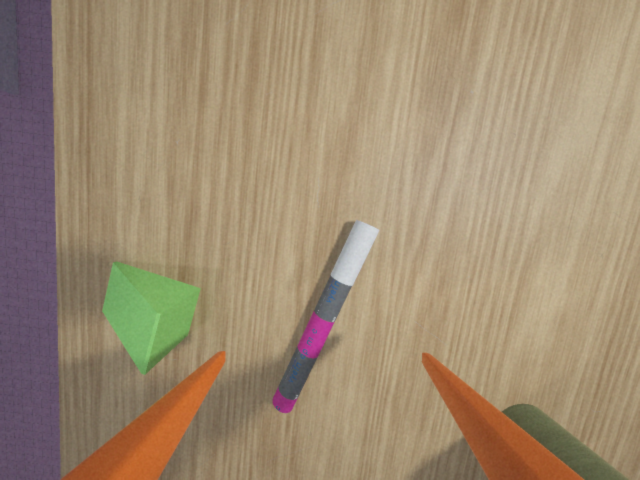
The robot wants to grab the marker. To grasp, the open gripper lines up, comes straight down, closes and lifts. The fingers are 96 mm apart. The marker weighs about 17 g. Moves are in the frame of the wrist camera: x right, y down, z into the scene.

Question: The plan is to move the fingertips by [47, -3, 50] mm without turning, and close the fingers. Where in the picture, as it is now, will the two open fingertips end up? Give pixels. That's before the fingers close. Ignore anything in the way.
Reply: [320, 316] and [457, 317]

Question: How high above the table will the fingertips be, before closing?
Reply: 3 mm

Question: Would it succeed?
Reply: No
